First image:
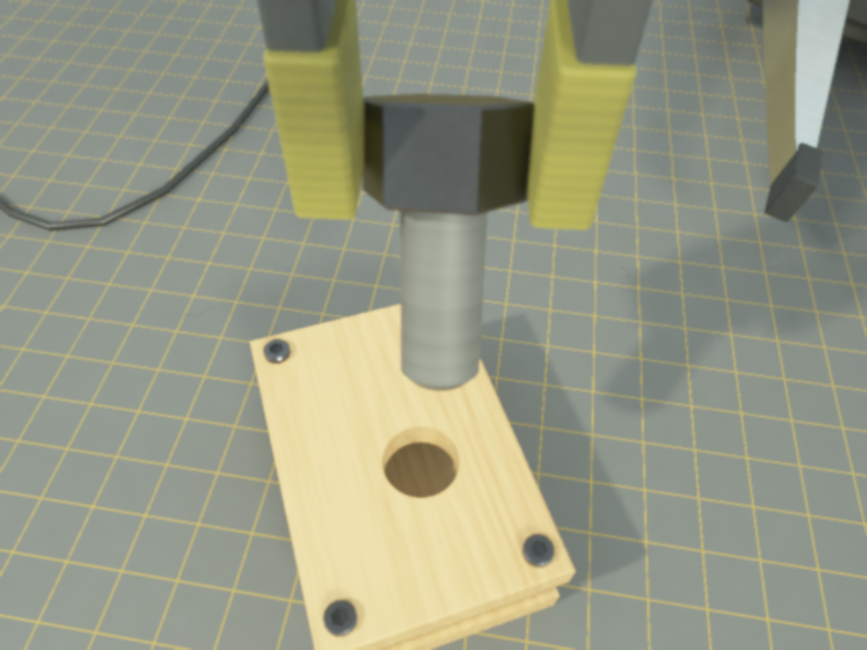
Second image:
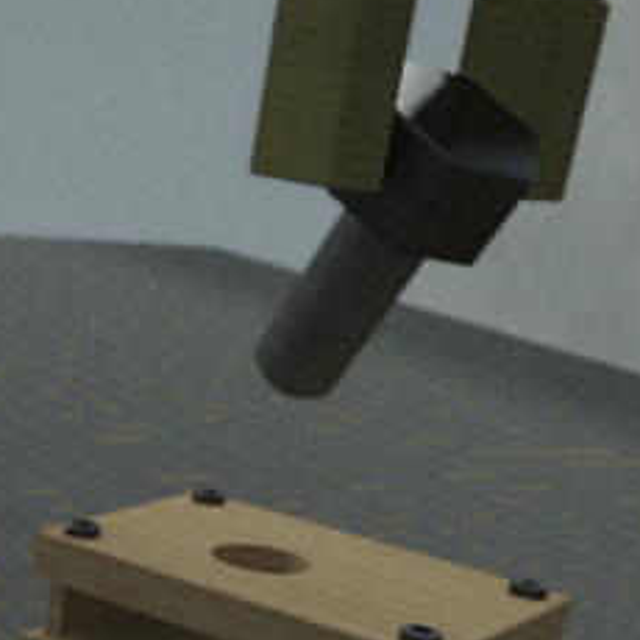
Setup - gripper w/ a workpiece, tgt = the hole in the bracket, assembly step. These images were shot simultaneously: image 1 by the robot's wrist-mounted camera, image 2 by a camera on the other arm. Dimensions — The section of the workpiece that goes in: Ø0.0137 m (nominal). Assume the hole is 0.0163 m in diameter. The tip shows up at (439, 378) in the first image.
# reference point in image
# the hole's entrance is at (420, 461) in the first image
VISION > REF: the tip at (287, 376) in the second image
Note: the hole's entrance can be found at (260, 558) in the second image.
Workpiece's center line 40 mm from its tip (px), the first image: (445, 142)
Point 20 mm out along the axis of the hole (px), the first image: (421, 414)
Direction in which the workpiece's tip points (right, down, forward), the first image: [-0.02, 0.92, 0.38]
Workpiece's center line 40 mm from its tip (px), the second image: (436, 157)
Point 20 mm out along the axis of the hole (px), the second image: (283, 438)
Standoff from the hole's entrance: 30.1 mm
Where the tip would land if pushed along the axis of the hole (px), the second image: (252, 563)
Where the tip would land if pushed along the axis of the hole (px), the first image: (435, 453)
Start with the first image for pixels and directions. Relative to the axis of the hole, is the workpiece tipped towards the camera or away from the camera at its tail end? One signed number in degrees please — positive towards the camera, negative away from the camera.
-31
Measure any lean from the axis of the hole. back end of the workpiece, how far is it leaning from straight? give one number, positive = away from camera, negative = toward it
+31°
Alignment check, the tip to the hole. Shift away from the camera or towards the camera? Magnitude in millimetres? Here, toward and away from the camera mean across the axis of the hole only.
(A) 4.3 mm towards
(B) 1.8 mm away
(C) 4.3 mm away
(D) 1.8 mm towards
D
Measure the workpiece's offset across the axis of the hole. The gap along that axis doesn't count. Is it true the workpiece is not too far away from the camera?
No
